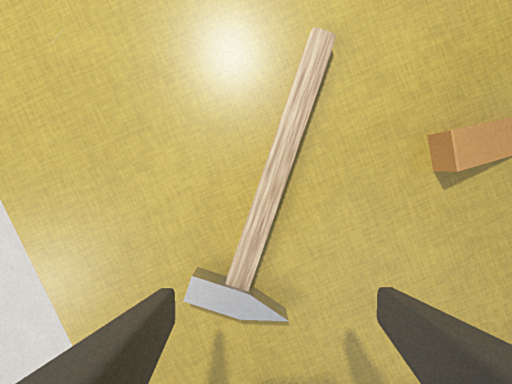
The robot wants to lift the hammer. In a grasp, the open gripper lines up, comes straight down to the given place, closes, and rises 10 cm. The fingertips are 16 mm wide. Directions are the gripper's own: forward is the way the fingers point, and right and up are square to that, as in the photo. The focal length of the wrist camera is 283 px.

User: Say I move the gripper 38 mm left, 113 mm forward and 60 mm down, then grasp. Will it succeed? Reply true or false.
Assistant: false
